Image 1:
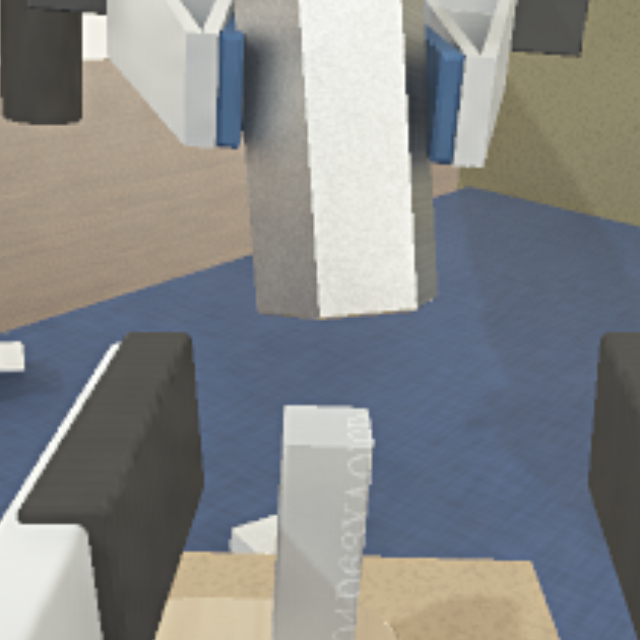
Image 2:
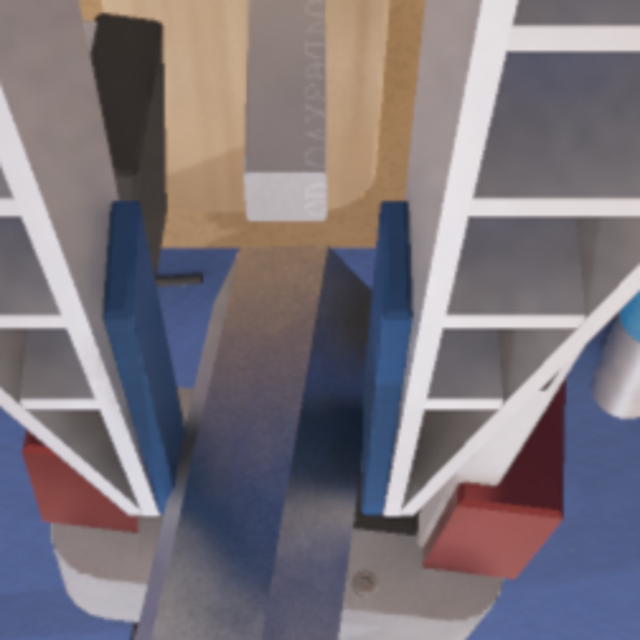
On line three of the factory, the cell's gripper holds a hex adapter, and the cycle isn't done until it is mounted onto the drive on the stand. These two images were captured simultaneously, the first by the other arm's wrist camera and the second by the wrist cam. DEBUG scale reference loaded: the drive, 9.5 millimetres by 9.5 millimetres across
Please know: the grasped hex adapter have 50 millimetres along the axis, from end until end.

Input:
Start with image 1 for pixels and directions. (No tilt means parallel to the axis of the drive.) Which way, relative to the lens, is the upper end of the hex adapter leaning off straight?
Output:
Away from the lens
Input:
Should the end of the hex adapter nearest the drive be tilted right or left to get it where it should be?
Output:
left
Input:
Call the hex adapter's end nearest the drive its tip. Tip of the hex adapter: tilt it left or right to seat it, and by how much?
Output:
Left by 8.1°
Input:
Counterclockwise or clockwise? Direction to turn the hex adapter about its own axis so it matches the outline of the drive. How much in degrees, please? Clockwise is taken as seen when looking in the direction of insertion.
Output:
counterclockwise, 20.0 degrees
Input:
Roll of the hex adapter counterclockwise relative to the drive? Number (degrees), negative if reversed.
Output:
-20.0
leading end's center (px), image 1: (349, 306)
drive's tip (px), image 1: (327, 425)
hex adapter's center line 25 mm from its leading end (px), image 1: (334, 60)
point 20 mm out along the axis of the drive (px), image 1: (341, 251)
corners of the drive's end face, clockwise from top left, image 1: (284, 404), (367, 408), (373, 448), (283, 444)
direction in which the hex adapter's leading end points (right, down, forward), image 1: [0.05, 0.99, 0.15]
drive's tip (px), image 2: (285, 197)
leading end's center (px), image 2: (296, 300)
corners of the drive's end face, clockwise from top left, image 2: (243, 172), (326, 172), (325, 221), (247, 221)
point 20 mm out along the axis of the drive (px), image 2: (284, 347)
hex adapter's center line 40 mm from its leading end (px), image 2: (242, 600)
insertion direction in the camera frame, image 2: [0.00, -0.92, 0.39]
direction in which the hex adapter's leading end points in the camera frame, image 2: [0.12, -0.79, 0.60]
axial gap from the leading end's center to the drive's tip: 14.0 mm
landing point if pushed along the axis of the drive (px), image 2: (297, 197)
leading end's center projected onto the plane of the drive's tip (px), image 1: (339, 426)
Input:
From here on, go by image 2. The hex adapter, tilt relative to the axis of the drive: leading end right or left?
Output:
right
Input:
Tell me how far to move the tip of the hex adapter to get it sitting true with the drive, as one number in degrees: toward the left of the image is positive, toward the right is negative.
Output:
7.3°
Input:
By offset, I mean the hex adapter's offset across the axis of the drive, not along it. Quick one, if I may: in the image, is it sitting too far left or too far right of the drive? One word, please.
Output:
right
